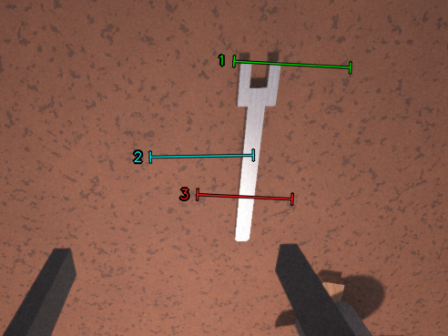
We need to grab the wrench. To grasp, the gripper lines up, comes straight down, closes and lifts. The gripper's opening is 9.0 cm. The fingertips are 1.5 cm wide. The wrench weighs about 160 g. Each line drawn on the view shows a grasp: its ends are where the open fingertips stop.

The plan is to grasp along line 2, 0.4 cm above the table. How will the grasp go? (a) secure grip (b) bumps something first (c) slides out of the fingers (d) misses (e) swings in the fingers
b
